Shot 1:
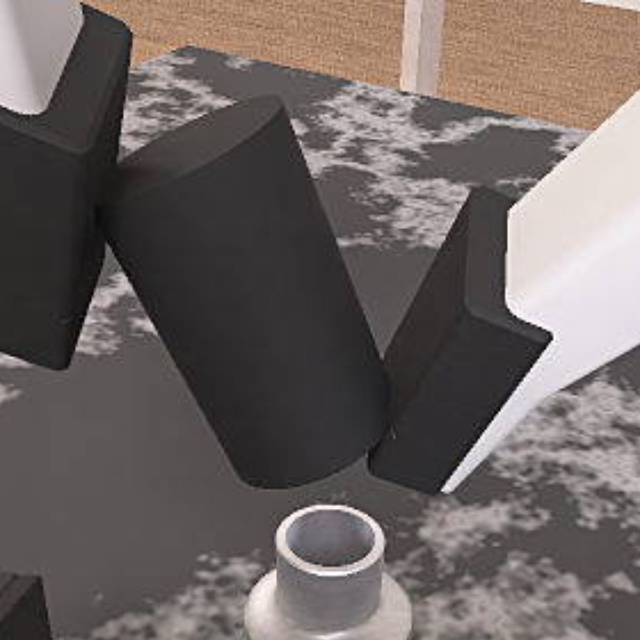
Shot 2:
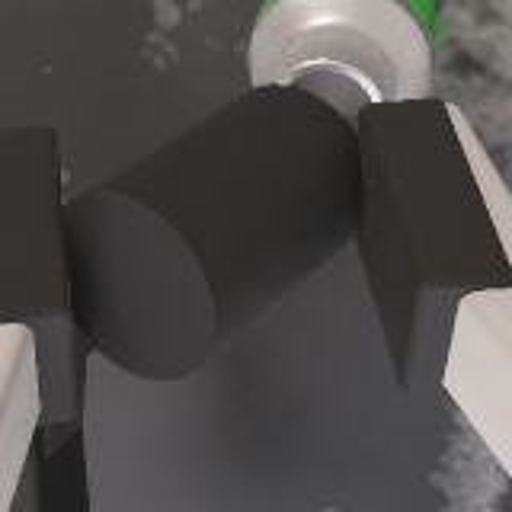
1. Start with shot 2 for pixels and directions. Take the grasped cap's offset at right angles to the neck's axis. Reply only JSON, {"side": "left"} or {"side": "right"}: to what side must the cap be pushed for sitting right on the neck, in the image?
{"side": "right"}
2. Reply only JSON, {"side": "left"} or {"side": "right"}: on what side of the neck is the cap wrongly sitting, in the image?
{"side": "left"}
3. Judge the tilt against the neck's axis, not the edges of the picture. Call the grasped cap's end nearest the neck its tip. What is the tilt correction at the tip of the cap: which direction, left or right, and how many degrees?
Left, 23.6°
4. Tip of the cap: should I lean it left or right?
Left.
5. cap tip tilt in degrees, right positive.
23.6
